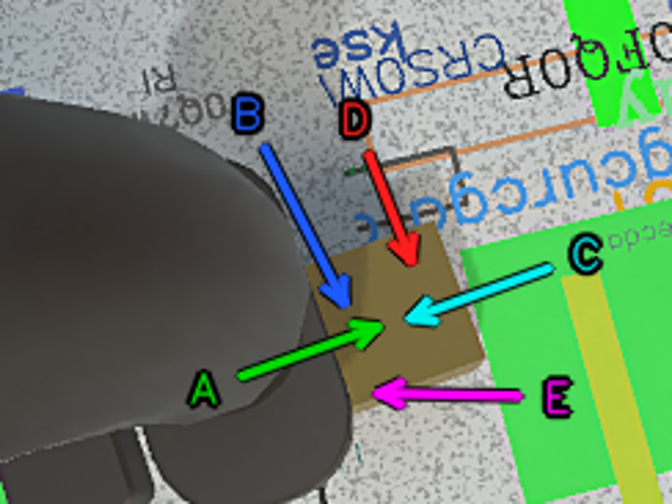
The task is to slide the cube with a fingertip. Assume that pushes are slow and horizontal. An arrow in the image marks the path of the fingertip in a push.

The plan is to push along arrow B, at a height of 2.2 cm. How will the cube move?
It slides, and turns counterclockwise by about 15° (seen from above).
